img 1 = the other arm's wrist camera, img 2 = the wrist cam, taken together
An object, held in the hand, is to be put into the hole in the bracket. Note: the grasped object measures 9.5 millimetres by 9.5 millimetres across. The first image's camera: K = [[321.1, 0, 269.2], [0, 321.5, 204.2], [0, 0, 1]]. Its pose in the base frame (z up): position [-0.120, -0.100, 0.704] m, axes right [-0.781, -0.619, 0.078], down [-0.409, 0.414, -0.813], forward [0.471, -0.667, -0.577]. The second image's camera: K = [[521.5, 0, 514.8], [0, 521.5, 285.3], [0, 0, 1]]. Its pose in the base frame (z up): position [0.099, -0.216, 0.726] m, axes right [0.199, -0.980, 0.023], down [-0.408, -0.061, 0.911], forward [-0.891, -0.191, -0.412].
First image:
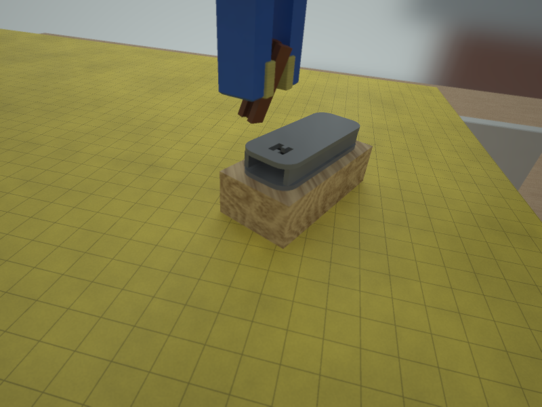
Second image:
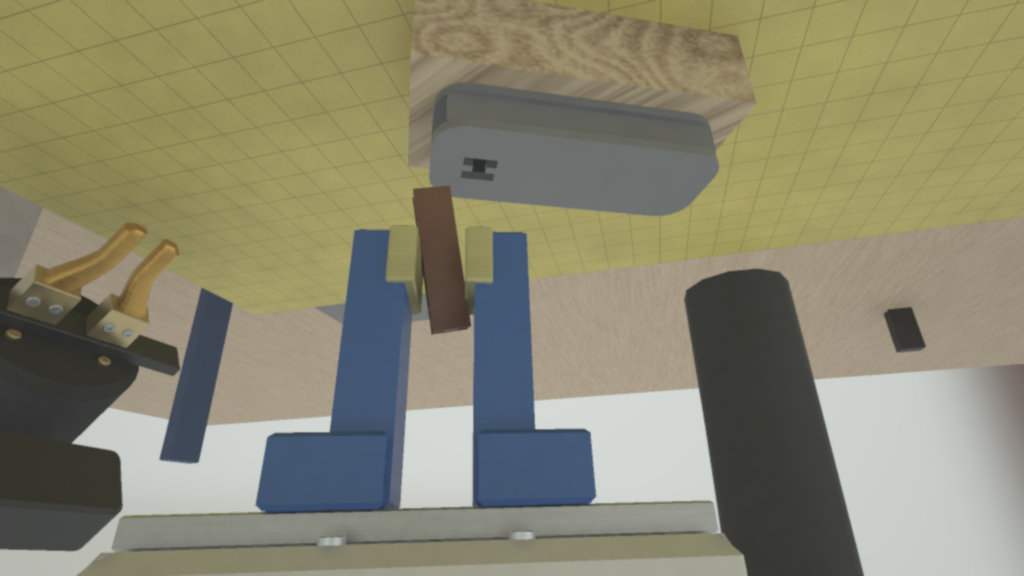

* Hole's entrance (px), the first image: [280, 148]
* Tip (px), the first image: [250, 118]
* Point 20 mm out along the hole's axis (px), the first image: [284, 112]
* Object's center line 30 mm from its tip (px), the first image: [273, 58]
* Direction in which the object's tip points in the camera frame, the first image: [-0.37, 0.76, 0.53]
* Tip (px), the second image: [430, 193]
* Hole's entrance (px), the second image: [479, 169]
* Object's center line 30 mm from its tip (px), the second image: [447, 304]
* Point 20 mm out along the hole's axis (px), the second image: [478, 226]
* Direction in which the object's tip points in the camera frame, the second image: [-0.16, -0.98, 0.15]
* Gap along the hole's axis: 17.5 mm
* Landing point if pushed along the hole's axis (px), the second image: [433, 141]
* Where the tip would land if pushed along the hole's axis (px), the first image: [248, 150]

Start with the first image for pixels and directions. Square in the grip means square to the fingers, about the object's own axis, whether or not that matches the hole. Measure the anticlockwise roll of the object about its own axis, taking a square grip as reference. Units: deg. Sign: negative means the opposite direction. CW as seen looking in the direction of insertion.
-7

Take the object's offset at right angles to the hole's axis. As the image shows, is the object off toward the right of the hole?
No

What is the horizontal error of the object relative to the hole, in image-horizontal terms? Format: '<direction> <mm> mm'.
left 17.2 mm

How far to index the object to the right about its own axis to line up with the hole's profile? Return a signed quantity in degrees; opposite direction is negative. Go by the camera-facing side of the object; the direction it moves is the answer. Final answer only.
-1

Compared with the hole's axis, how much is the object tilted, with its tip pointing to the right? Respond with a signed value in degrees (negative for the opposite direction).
-18

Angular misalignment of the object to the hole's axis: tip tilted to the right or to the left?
Left

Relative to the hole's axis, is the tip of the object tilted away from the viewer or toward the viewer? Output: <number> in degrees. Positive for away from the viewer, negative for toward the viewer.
-1

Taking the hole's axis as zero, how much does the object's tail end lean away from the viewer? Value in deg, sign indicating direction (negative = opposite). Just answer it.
1

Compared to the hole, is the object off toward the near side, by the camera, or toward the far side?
Toward the near side, 4.9 mm.

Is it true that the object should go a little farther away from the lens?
Yes
